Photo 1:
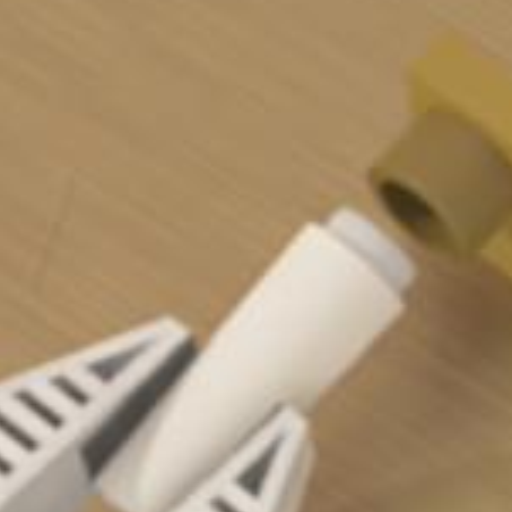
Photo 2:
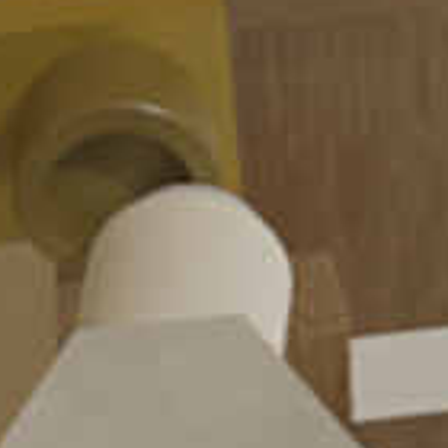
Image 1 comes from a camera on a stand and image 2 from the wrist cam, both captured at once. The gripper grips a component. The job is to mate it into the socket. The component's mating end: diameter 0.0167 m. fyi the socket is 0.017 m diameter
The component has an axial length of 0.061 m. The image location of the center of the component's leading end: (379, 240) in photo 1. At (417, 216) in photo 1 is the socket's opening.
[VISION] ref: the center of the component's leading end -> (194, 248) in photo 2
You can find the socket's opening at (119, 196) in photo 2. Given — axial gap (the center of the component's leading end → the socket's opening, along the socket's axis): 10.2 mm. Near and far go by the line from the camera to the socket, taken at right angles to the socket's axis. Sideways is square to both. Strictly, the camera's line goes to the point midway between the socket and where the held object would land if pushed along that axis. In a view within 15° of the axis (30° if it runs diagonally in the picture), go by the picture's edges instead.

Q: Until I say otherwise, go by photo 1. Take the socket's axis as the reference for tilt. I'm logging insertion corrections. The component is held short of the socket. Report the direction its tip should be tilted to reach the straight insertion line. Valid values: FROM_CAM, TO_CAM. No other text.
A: FROM_CAM
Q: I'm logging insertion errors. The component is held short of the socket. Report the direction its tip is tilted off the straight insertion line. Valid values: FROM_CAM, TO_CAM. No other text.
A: TO_CAM
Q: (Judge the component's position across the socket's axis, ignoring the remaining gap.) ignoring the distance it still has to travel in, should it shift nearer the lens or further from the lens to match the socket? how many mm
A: further from the lens, 7 mm
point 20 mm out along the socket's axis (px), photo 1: (339, 298)
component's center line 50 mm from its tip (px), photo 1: (175, 467)
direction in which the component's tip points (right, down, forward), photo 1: [0.63, -0.73, 0.25]
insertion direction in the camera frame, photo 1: [0.60, -0.68, 0.42]
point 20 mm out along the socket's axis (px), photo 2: (126, 303)
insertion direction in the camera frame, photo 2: [-0.06, -0.52, 0.85]
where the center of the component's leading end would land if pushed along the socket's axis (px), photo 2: (186, 196)
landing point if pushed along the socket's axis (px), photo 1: (419, 198)
